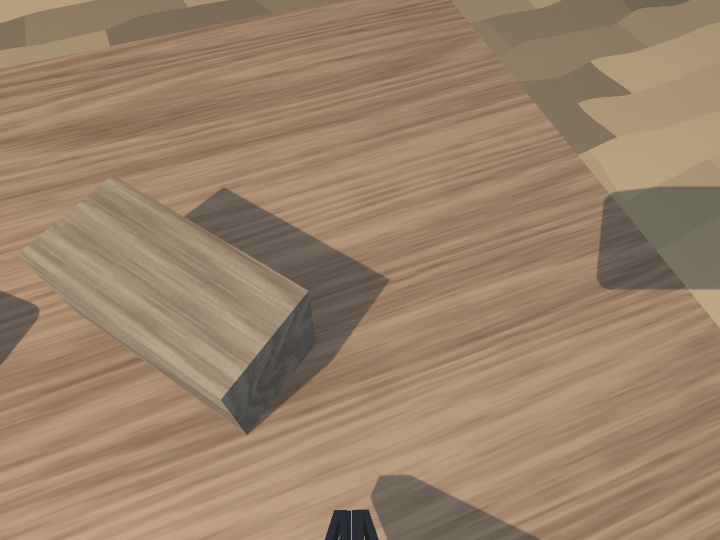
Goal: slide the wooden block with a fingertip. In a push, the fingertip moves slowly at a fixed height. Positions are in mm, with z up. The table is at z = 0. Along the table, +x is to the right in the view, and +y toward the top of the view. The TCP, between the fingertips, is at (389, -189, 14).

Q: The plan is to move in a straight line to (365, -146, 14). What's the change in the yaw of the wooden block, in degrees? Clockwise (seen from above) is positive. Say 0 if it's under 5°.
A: -7

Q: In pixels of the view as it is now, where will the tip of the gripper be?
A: (265, 344)

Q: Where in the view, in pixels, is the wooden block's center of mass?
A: (178, 302)

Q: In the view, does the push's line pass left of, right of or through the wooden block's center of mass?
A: Right of it

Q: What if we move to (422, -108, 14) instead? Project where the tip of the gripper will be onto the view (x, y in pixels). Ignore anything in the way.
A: (460, 232)

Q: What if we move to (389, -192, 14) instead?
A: (351, 531)

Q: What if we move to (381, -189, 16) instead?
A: (315, 517)

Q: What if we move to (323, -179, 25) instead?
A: (50, 461)
